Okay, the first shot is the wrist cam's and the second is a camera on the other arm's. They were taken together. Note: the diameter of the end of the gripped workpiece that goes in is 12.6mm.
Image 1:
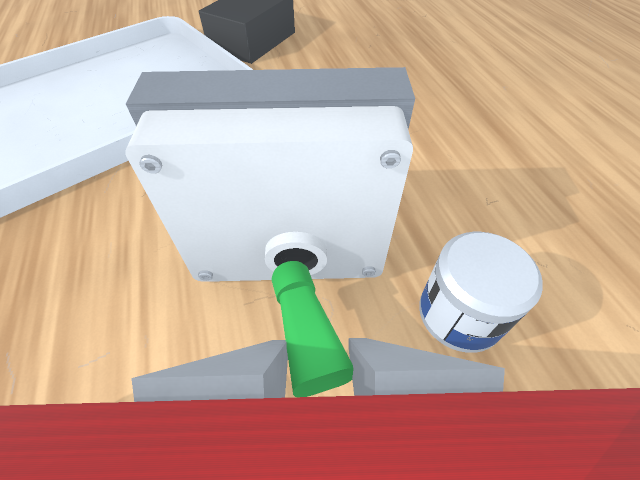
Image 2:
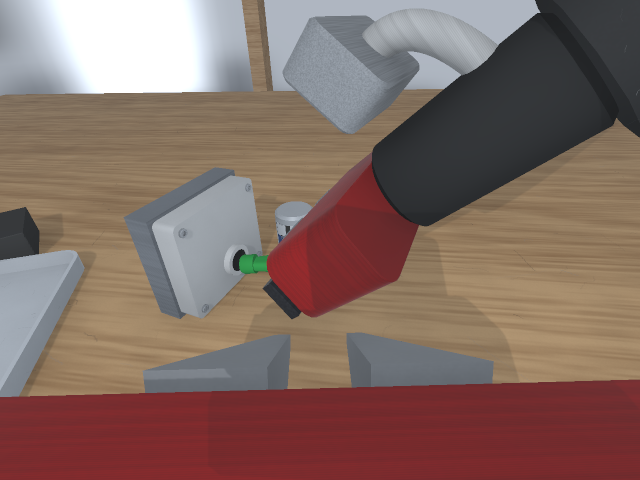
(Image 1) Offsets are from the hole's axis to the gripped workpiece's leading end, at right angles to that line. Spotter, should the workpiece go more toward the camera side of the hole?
Yes

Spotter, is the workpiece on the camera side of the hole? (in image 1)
No

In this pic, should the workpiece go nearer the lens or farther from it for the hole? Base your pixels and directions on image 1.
Nearer

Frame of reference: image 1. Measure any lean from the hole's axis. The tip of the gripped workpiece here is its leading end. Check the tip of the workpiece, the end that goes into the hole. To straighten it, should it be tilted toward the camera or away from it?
Toward the camera

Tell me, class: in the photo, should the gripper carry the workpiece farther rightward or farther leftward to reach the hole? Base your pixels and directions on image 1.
It should carry it farther rightward.

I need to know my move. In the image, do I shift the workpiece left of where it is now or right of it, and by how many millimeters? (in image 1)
Right of it, 2.2 mm

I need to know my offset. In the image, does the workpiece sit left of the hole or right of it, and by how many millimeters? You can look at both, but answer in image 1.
Left of it, 2.2 mm

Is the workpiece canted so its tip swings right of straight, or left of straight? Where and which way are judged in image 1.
Left
